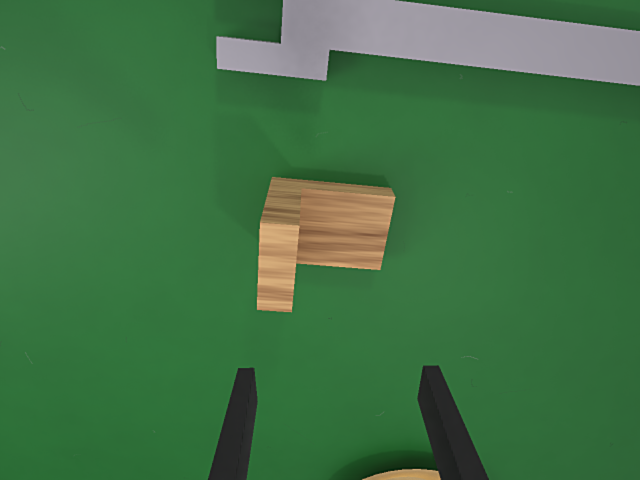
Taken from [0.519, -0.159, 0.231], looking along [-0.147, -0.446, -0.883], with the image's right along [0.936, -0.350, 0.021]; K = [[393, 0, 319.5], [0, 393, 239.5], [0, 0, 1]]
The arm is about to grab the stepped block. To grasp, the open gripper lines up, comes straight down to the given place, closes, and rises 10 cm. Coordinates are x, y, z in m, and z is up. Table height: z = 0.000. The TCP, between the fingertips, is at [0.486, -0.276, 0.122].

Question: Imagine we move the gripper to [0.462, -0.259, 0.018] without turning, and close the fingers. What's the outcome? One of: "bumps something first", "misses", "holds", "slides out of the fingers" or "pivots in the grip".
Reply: holds

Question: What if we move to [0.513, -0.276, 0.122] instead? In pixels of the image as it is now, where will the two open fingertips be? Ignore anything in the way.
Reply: [321, 366] and [488, 364]

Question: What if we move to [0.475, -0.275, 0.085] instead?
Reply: [244, 327] and [378, 326]

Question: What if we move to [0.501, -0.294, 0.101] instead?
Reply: [308, 364] and [449, 362]

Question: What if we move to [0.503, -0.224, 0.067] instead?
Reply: [258, 199] and [400, 199]
